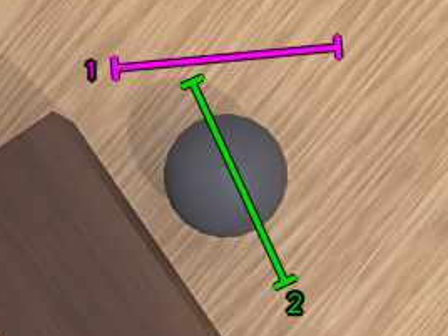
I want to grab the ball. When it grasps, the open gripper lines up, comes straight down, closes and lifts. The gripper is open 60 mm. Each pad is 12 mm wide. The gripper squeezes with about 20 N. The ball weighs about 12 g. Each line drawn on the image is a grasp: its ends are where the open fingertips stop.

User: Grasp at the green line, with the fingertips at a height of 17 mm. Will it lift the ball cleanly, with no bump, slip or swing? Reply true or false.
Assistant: true
